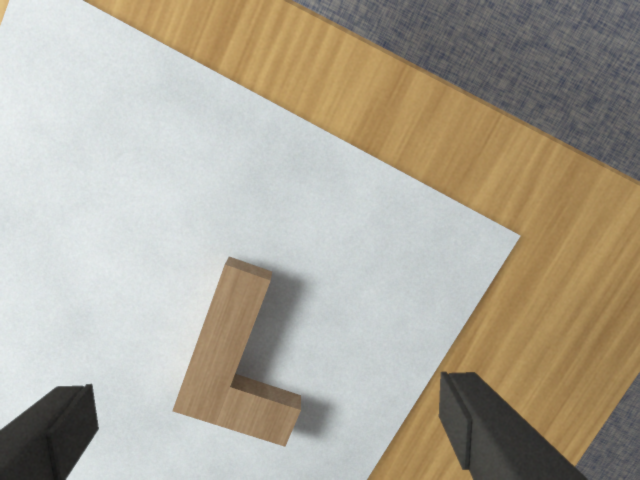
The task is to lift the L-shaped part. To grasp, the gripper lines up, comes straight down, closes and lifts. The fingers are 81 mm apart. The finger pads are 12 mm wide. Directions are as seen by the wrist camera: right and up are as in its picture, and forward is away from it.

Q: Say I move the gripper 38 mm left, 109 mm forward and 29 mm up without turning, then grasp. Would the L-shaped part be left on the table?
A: Yes.

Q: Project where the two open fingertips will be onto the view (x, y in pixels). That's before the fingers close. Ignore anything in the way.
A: (119, 263) and (298, 258)

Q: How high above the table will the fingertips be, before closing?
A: 6 mm

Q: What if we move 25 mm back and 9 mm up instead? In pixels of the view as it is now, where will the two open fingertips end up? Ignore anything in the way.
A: (35, 404) and (471, 389)

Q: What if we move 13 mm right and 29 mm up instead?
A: (153, 282) and (495, 272)

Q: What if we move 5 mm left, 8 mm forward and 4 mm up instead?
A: (92, 380) and (412, 370)
